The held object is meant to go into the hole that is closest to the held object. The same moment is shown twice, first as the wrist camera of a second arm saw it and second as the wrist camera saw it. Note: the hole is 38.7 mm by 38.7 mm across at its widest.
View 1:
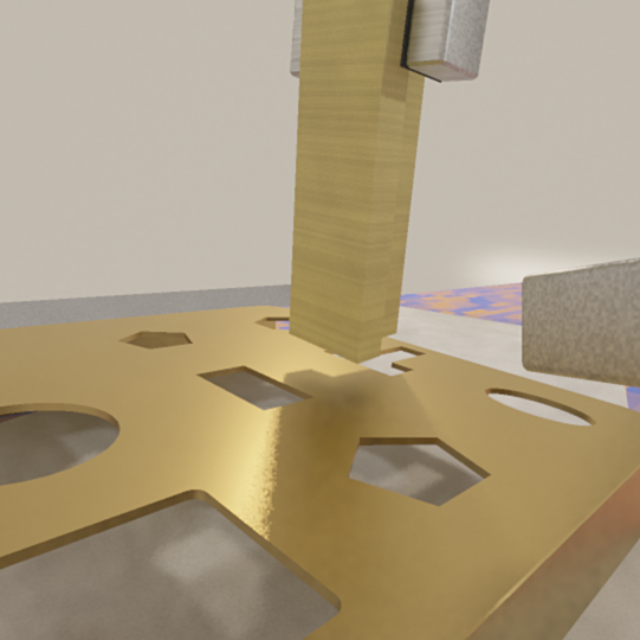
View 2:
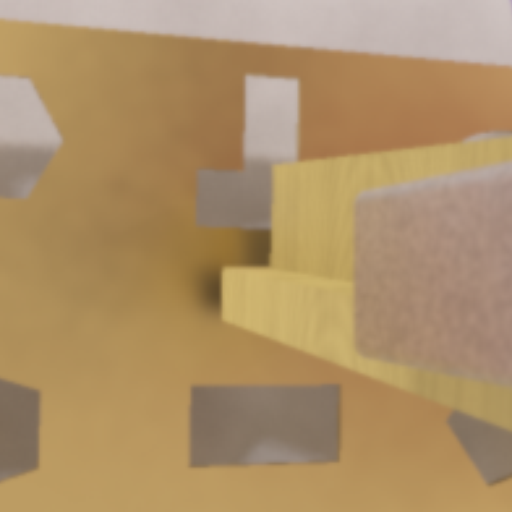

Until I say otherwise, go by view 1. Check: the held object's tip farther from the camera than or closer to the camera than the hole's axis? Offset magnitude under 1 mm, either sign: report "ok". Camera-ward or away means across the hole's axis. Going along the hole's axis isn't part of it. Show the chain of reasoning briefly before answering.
View 1: tip at (355, 338), hole at (386, 355)
View 2: tip at (295, 242), hole at (272, 152)
Let g be the gap along the axis, d the offset away from view 1's camera, and s the offset to the right in view 1
s ≈ -13.3 mm
In view 1 it looks 5.7 mm out along the axis: 0.96 g + 0.27 d + 0.01 s = 5.7
In view 2 it looks 21.8 mm across the axis (down is positive): -0.97 d - 0.25 s = 21.8
Solving: g = 11.4 mm, d = -19.0 mm
Answer: Closer
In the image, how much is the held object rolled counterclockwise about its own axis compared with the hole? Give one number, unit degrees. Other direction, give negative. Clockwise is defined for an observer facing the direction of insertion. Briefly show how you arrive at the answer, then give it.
Across its tip, its midline runs from (323, 325) to (390, 352)
Matched to the hole, that would run from (323, 324) to (390, 352)
So it's rolled about 1° counterclockwise
Answer: +1
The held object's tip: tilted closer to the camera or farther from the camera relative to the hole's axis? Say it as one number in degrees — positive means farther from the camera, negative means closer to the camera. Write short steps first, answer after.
If it were straight, the held object would be seen about 76° from end-on
It's seen about 70° from end-on
Its back end leans 76 - 70 = 6° closer to the camera, so its tip points farther from the camera
Answer: +6
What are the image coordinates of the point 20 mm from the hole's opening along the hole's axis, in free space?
(390, 310)
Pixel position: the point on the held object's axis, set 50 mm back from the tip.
(366, 207)
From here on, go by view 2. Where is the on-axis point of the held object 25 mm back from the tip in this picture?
(343, 247)
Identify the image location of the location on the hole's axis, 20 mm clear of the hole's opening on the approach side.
(299, 139)
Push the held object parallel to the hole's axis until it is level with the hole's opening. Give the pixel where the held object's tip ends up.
(279, 244)
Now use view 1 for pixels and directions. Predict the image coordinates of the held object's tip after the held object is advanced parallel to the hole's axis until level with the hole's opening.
(352, 366)
